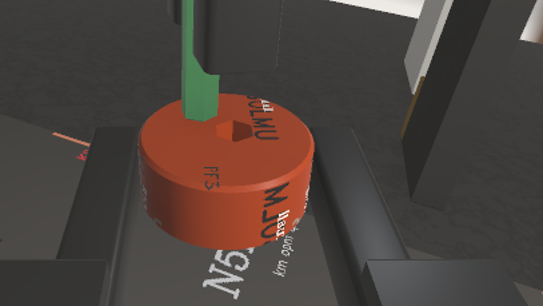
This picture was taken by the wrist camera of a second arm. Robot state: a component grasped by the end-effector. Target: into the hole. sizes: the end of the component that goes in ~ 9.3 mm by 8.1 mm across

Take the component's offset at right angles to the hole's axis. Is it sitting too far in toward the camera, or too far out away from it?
Too far out away from it
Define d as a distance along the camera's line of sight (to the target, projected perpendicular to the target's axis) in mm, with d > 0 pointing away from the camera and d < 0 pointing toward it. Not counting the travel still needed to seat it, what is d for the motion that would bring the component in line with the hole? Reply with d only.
-6.0
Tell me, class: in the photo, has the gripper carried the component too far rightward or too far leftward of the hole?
It has carried it too far leftward.
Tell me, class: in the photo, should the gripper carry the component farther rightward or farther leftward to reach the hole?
It should carry it farther rightward.
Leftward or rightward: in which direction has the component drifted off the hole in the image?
Leftward
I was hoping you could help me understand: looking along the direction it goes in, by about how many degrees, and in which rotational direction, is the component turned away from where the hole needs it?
13.2° counterclockwise
